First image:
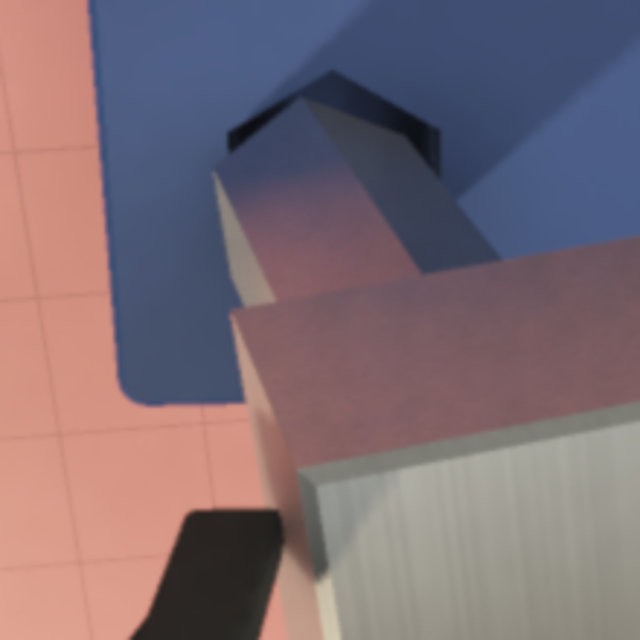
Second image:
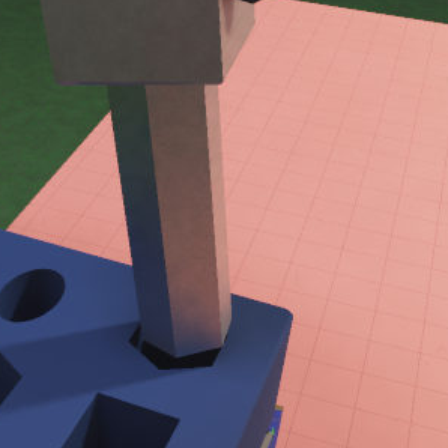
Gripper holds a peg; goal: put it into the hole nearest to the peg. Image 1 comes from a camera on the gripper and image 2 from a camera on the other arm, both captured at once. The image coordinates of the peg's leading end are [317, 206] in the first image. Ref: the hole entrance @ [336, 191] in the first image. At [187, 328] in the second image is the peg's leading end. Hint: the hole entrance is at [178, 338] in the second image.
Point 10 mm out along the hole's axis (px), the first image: [337, 216]
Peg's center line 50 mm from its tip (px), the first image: [409, 359]
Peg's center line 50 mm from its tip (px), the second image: [171, 162]
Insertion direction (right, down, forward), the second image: [-0.05, 0.76, 0.65]
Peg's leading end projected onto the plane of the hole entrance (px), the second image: [186, 339]
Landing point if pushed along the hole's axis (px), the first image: [317, 196]
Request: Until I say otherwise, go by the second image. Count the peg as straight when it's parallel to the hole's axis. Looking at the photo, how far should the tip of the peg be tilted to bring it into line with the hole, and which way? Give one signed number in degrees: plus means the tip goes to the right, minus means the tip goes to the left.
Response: -9°
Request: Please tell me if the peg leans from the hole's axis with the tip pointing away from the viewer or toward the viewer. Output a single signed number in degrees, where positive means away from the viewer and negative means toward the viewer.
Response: -3
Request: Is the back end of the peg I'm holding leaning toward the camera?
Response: No.
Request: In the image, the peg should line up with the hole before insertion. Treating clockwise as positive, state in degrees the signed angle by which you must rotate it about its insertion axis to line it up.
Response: +7°
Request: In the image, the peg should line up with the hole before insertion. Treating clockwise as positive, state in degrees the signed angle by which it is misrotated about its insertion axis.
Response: -7°
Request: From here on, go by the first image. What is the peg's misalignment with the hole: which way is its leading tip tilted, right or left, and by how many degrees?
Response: Left, 9 degrees
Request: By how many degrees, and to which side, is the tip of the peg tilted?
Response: 9° to the left
